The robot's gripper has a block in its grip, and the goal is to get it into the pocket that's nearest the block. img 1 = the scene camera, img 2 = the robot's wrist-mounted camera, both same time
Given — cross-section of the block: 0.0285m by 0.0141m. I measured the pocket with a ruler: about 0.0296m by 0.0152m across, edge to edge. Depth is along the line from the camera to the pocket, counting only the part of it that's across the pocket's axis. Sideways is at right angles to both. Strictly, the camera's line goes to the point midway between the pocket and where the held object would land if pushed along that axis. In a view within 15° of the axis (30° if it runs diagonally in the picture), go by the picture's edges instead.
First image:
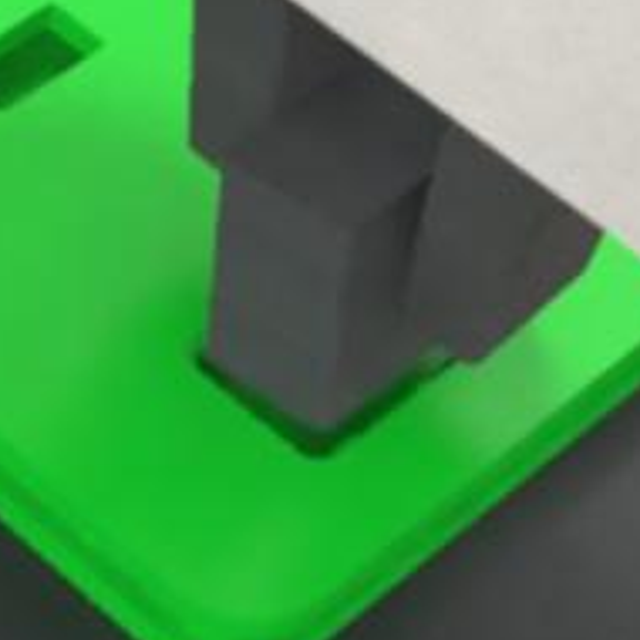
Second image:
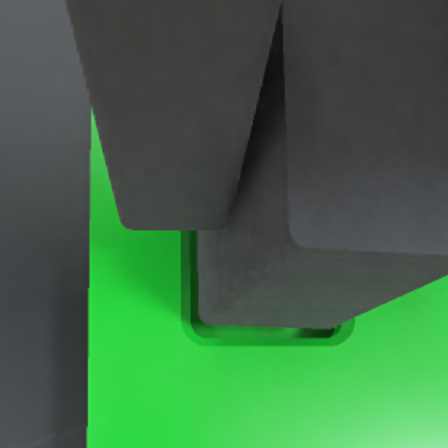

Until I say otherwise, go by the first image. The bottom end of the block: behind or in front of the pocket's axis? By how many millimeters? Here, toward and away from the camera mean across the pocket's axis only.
0.2 mm in front
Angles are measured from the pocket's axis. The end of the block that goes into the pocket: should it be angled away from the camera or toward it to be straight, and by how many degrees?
Away from the camera, 4°
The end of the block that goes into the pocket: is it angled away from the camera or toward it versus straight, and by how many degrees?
Toward the camera, 4°
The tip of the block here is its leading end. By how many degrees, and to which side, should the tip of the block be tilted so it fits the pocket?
9° to the left
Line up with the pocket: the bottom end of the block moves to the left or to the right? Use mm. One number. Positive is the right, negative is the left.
-0.1
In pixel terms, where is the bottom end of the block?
(366,312)
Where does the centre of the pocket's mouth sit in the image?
(362,321)
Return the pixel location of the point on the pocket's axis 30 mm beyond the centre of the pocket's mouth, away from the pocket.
(447,87)
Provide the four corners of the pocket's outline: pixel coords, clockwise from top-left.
(188,351), (404,194), (531,291), (316,456)
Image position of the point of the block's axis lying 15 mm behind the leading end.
(384,186)
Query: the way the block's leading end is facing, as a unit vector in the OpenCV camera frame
[0.07, 0.67, 0.73]
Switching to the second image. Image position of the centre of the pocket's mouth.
(264,192)
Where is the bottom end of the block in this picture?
(265,186)
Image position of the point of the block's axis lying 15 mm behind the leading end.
(331,107)
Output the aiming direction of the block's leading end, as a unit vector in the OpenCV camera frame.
[-0.16, 0.14, 0.98]
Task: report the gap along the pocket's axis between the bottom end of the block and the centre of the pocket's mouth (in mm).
1.4
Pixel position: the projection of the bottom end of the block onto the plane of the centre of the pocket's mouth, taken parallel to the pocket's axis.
(263,191)
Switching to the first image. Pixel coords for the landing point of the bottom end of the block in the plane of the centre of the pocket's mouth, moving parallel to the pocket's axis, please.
(362,322)
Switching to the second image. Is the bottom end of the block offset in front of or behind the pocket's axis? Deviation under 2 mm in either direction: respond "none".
none
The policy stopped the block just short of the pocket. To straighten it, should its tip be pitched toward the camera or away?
Its tip should be pitched away from the camera.
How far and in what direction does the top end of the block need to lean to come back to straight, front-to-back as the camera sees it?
4° toward the camera
